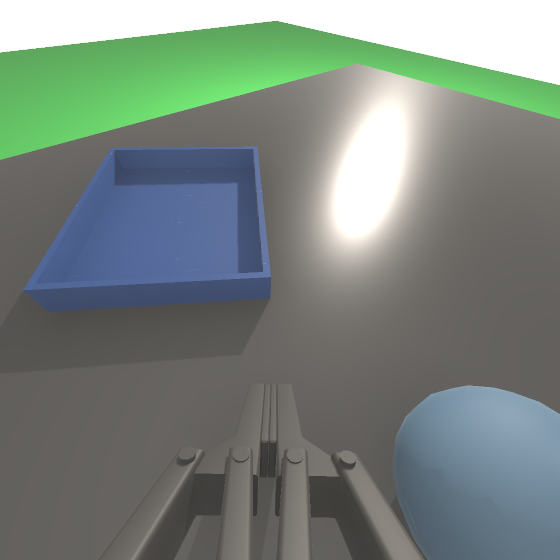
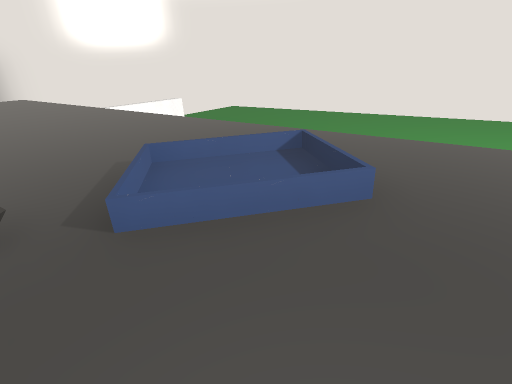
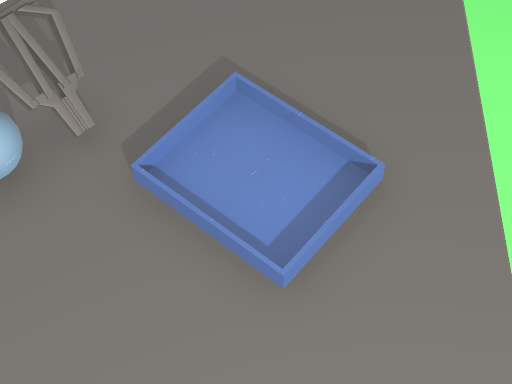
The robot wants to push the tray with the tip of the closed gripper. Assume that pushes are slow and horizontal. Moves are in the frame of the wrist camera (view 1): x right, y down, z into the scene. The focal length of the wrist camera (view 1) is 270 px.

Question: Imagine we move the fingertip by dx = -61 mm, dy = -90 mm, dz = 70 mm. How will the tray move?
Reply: It slides along with almost no turn.

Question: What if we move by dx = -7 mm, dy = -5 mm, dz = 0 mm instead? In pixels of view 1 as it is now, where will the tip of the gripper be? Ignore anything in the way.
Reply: [254, 385]

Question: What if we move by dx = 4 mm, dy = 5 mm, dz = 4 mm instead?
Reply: [279, 405]
